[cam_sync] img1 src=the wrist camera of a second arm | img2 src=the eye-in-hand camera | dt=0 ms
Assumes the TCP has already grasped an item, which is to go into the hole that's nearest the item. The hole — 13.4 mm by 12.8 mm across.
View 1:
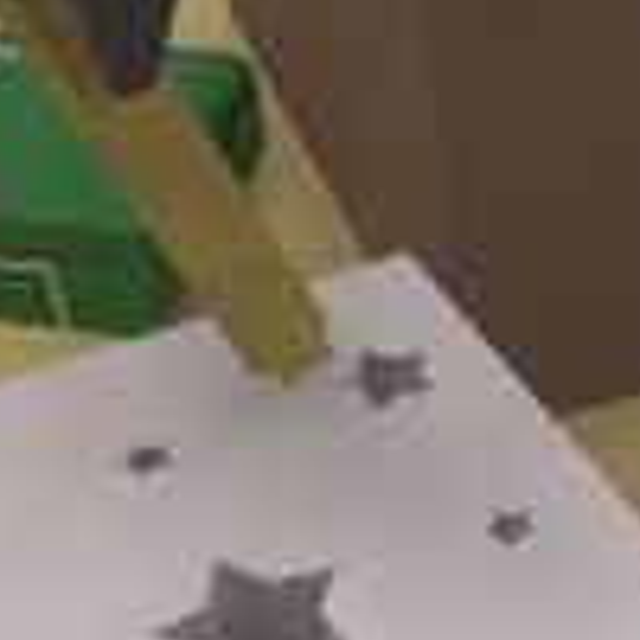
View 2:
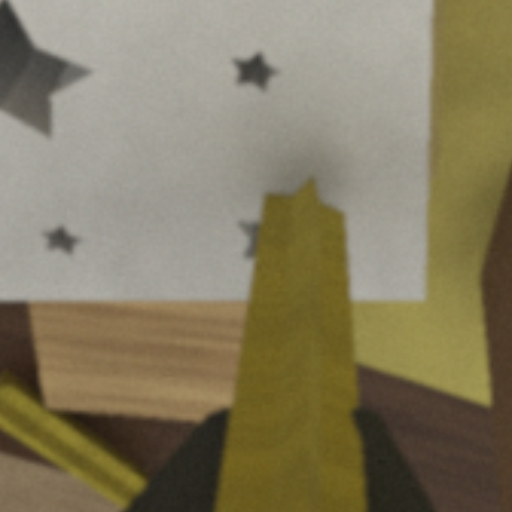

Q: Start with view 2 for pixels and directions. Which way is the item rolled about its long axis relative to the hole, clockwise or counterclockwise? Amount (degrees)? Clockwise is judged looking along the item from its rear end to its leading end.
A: 0 deg
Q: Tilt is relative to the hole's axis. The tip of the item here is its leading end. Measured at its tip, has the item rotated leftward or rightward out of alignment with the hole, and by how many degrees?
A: Leftward, 2°
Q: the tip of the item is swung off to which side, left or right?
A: left
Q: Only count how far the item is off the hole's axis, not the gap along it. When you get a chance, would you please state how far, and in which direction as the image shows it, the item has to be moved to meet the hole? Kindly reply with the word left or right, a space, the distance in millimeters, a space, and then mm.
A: left 3 mm
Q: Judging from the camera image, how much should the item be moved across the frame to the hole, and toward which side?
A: 3 mm toward the left
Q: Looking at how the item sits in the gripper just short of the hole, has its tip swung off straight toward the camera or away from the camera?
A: Its tip has swung 21° away from the camera.
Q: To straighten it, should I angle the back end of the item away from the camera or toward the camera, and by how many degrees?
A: Away from the camera, 21 degrees
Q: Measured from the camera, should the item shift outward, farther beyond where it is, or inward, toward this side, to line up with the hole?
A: Outward
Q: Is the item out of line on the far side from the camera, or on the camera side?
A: On the camera side, 10 mm.
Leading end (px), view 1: (299, 356)
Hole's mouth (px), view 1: (386, 376)
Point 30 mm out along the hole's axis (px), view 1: (356, 156)
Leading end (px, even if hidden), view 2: (301, 213)
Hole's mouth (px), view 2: (276, 240)
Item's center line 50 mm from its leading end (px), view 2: (289, 468)
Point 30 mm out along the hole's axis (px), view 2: (247, 426)
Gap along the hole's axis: 3 mm
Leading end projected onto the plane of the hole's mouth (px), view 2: (303, 197)
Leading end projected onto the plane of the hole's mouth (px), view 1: (303, 379)
